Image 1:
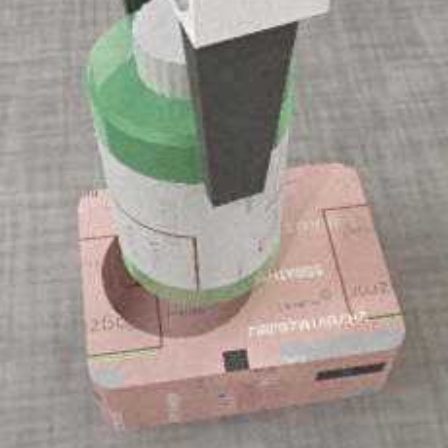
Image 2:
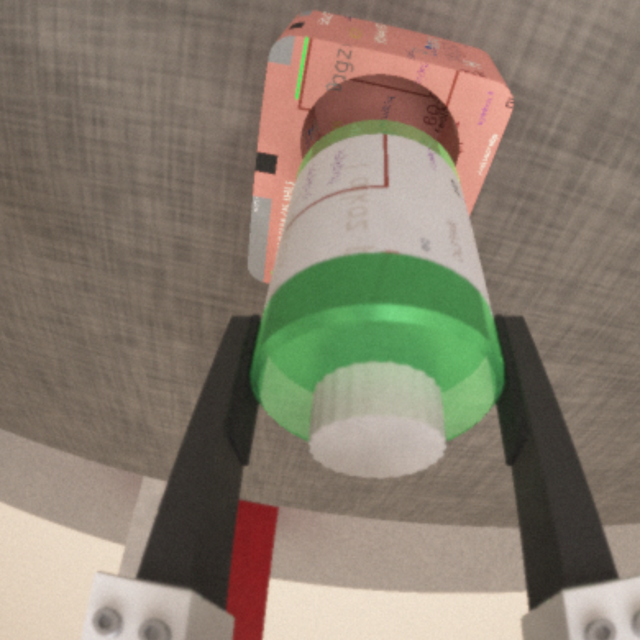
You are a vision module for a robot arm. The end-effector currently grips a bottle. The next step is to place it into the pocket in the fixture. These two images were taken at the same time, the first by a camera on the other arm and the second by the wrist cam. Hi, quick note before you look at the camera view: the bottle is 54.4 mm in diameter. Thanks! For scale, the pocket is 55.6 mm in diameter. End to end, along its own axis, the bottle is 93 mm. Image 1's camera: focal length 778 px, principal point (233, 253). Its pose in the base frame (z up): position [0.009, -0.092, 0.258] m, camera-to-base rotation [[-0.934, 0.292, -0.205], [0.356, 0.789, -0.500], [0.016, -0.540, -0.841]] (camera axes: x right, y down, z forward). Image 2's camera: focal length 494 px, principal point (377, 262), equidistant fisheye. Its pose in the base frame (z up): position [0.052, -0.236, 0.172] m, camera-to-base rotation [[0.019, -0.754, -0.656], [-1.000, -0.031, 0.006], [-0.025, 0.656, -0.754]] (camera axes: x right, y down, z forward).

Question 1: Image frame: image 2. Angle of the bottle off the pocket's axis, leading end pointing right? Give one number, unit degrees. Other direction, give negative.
-1
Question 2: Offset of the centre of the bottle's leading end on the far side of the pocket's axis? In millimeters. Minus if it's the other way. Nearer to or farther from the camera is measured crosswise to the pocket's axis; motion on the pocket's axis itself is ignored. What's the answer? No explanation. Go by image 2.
8.4
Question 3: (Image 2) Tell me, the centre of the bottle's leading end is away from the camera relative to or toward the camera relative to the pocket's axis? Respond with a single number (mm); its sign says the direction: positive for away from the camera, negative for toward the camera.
8.4
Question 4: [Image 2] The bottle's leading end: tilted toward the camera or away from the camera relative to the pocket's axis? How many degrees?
0°
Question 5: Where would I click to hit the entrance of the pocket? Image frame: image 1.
(179, 268)
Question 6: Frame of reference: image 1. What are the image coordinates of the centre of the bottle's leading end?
(200, 240)
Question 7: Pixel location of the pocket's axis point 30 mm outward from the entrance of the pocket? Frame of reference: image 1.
(175, 220)
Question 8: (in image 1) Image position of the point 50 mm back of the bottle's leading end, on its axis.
(194, 142)
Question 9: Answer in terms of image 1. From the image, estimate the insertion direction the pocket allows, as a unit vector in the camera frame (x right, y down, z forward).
[-0.02, 0.54, 0.84]
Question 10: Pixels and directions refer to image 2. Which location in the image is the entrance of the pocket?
(379, 149)
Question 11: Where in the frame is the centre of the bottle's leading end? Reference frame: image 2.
(377, 192)
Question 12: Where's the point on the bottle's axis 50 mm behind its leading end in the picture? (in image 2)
(377, 298)
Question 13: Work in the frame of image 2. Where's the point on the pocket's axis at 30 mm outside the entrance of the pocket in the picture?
(377, 196)
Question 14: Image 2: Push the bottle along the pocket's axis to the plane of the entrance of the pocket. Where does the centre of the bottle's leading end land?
(378, 169)
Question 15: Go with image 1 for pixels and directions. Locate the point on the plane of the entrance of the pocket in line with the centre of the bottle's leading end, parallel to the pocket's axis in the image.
(201, 262)
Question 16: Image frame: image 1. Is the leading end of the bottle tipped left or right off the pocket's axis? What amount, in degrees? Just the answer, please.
right, 1°
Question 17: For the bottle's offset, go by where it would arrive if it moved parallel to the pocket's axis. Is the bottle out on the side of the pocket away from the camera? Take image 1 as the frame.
Yes
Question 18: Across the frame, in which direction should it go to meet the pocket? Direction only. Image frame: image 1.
left
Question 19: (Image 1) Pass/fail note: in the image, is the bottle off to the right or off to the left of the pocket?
Off to the right
